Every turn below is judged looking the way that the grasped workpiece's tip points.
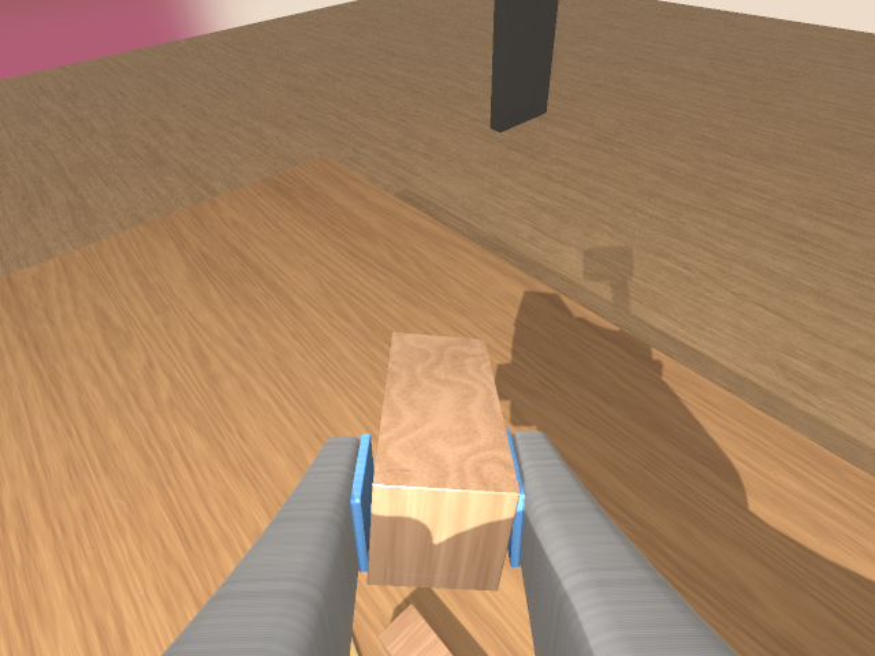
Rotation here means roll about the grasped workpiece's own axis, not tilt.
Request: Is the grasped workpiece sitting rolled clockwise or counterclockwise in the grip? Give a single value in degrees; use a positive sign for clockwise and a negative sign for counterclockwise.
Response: +7
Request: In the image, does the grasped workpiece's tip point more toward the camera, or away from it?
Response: away
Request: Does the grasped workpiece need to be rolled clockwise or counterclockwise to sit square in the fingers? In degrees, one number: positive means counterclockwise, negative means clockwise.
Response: +7
